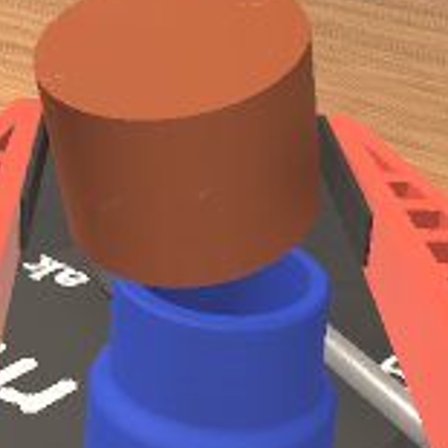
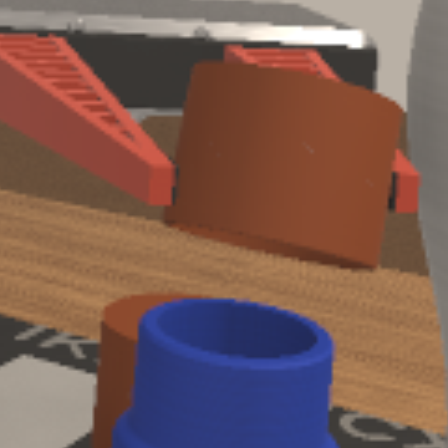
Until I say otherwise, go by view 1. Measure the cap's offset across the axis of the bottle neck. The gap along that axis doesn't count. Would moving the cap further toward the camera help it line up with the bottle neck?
No
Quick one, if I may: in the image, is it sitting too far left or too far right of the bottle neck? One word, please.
left
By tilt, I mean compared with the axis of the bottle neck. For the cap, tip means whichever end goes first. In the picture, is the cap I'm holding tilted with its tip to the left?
No
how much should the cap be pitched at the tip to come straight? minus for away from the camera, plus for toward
+17°
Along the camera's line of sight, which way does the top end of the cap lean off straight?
Toward the camera
